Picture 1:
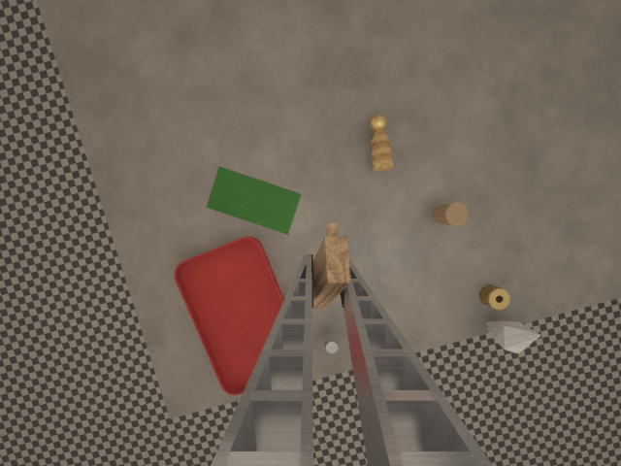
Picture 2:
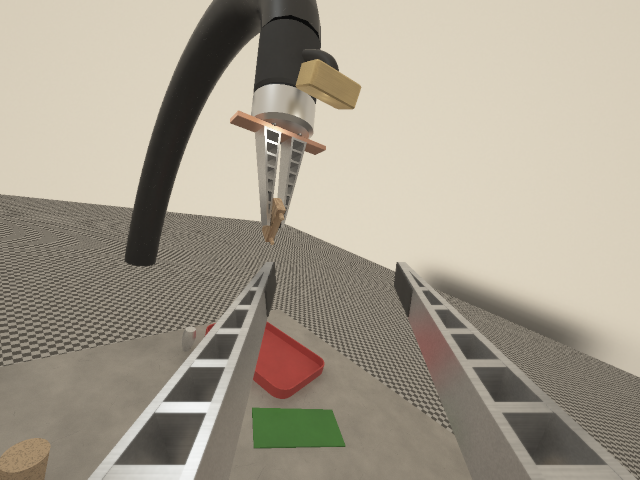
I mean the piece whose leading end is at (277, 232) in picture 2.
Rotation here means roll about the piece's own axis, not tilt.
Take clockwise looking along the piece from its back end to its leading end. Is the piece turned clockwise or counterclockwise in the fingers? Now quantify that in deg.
clockwise, 9 degrees

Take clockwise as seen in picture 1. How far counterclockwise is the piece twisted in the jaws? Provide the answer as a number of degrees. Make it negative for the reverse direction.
-9
